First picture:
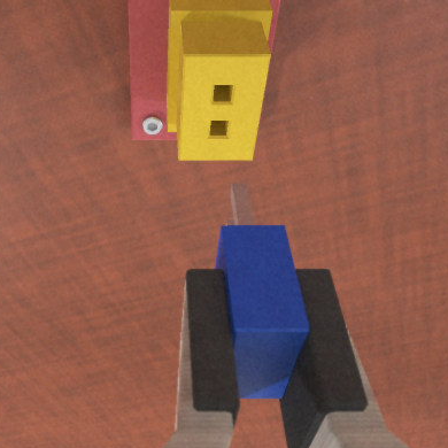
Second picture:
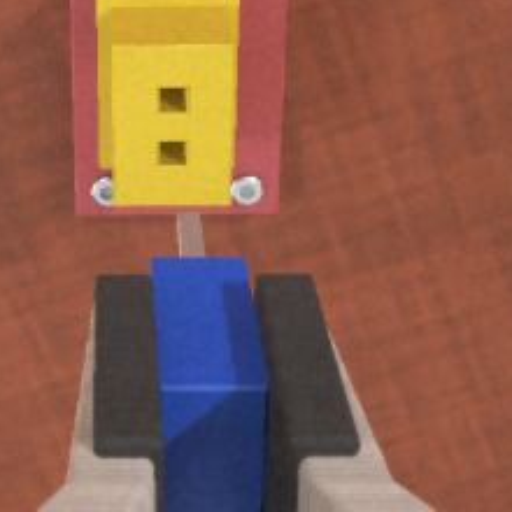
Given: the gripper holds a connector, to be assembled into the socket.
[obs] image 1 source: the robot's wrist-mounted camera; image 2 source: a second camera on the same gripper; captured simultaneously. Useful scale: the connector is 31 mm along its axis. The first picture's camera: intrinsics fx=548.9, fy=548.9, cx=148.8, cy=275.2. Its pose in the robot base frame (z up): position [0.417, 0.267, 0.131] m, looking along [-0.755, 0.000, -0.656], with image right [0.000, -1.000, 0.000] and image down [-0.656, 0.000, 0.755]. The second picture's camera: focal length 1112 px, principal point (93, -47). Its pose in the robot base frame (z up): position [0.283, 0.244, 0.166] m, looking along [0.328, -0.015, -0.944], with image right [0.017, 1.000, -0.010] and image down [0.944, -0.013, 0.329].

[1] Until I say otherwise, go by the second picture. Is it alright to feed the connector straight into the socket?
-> Yes. It's lined up and straight, so slide it straight in.
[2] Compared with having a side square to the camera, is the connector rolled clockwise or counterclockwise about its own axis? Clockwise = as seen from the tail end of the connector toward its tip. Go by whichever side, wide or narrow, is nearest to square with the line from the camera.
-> clockwise
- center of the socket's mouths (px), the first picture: (221, 112)
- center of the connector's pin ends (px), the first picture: (235, 207)
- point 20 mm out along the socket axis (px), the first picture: (230, 175)
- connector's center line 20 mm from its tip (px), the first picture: (250, 300)
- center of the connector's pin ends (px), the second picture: (188, 252)
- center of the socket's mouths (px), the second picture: (172, 128)
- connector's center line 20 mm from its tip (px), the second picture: (201, 377)
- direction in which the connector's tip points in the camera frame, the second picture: [0.02, -0.33, 0.94]
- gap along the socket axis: 29 mm
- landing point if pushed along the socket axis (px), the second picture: (173, 128)
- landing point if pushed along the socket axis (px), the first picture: (220, 112)
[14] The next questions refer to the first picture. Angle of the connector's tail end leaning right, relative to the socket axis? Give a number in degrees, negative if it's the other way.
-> 0
